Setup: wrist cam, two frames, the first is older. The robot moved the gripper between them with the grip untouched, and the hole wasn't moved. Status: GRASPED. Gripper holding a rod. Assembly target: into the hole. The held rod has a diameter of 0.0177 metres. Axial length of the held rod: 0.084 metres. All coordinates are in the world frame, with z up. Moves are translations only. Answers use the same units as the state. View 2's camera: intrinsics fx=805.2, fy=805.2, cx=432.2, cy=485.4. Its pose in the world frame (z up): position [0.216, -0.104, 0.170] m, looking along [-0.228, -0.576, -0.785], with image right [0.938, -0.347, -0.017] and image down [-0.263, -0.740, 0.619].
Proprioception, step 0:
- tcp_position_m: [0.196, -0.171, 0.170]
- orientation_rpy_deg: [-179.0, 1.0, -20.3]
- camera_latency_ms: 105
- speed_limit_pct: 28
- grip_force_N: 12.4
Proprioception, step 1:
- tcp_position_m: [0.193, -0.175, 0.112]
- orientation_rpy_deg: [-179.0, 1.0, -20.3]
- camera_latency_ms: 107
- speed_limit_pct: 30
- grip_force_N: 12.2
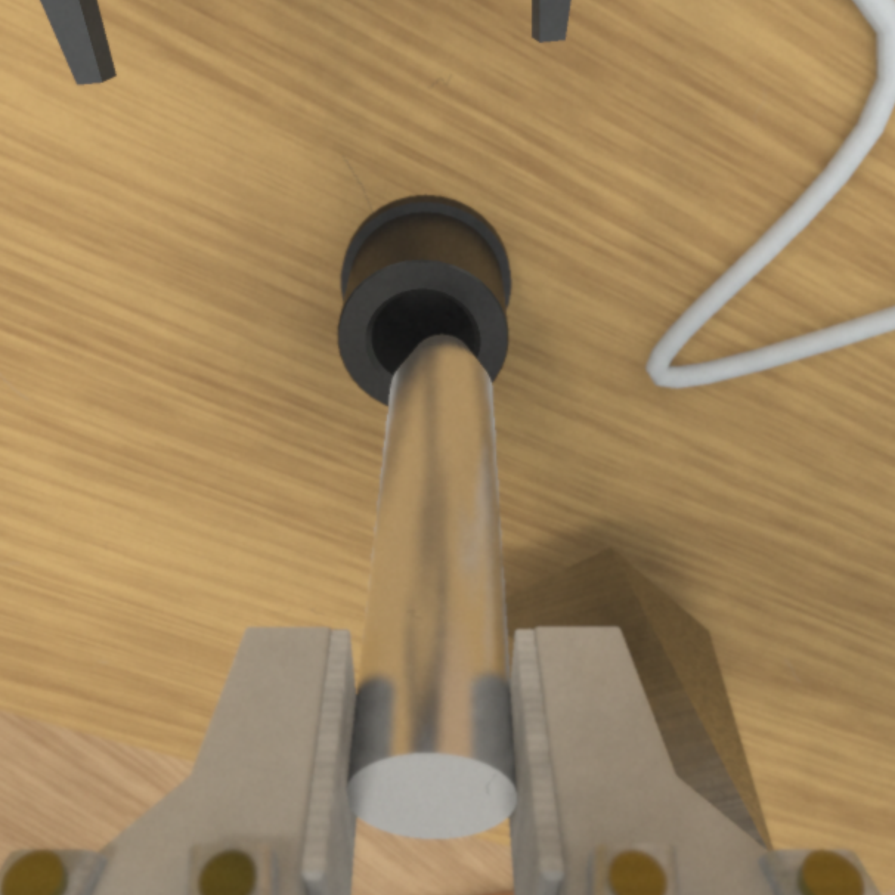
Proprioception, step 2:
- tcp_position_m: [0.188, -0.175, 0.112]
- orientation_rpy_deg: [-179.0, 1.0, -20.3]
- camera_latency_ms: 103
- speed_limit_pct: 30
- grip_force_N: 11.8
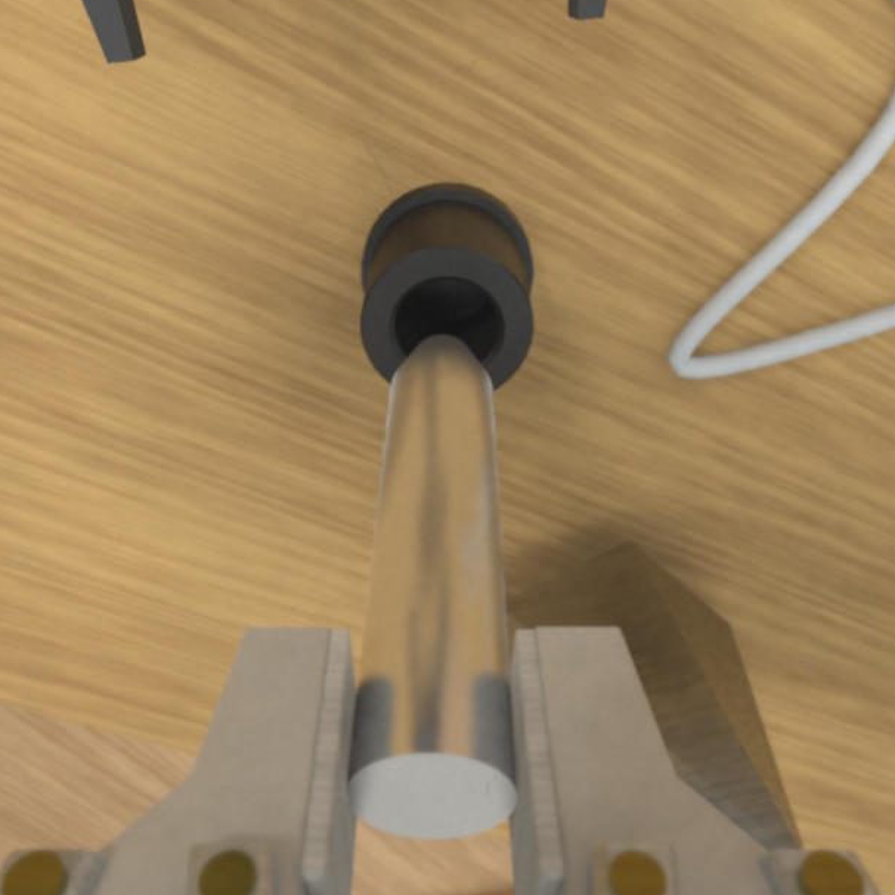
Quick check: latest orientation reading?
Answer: [-179.0, 1.0, -20.3]
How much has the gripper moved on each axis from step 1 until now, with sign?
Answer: [-0.005, 0.000, 0.000]
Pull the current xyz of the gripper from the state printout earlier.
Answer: [0.188, -0.175, 0.112]
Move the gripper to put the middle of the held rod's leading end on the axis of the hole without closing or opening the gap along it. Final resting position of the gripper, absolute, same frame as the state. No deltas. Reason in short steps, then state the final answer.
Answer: Now at [0.188, -0.175, 0.112]
Move by [0.001, 0.000, 0.000]
x: 0.188 + 0.001 = 0.189
y: -0.175 + 0.000 = -0.175
z: 0.112 + 0.000 = 0.112
Answer: [0.189, -0.175, 0.112]
